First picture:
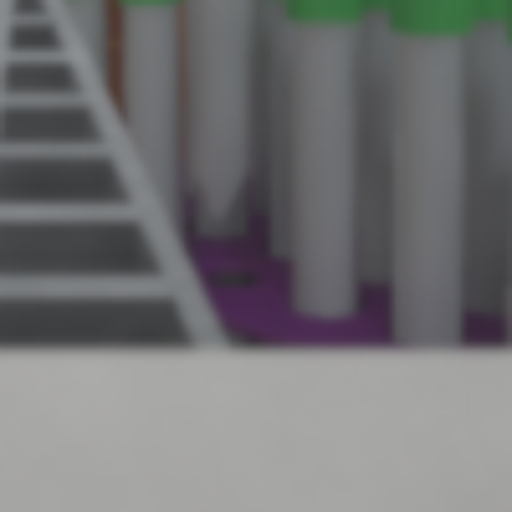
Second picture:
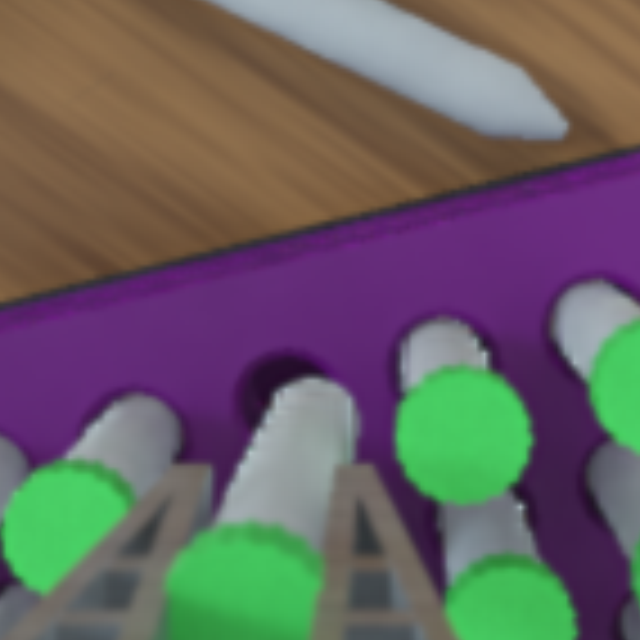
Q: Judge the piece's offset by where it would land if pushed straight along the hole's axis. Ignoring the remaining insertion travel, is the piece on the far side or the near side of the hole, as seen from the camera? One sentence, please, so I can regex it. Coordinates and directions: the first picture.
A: It is on the far side.
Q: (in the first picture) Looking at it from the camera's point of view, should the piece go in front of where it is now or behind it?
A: front
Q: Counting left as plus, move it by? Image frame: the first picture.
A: -2.9 mm
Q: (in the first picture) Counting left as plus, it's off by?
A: 2.9 mm
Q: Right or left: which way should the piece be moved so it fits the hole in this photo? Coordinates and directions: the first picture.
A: right
